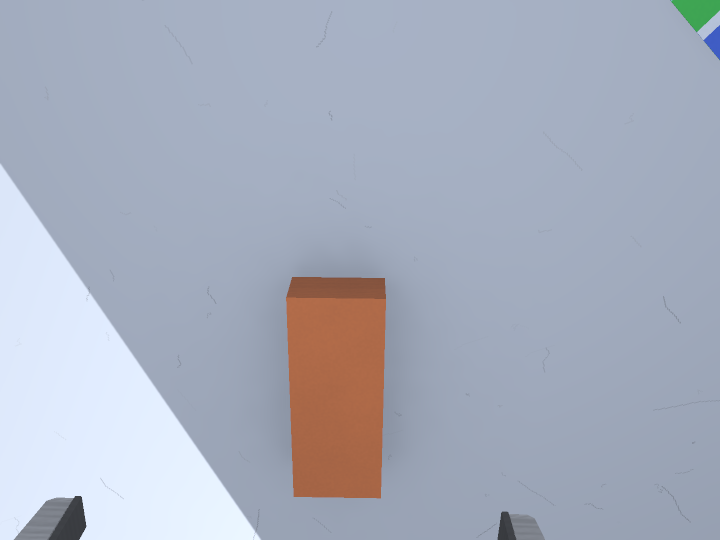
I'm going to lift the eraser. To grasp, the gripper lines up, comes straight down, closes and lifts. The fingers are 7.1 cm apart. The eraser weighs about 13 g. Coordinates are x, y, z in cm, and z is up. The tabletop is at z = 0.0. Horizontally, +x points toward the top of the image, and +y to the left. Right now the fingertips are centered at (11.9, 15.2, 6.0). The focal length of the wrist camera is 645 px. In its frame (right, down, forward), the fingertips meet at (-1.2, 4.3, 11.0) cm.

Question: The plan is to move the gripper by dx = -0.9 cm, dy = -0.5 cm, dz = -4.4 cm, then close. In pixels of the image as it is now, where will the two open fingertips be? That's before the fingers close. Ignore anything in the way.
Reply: (186, 408) and (483, 419)

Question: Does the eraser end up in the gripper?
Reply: No

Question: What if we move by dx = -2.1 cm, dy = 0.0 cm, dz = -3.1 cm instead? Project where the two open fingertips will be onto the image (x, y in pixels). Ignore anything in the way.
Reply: (154, 487) and (466, 498)

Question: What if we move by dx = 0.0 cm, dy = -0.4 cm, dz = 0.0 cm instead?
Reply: (110, 511) and (524, 526)

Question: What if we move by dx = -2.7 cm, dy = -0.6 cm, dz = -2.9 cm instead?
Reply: (184, 512) and (493, 523)

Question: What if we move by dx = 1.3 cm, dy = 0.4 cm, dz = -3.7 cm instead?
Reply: (124, 341) and (451, 353)

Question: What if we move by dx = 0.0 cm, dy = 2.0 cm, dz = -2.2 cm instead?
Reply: (30, 432) and (379, 444)
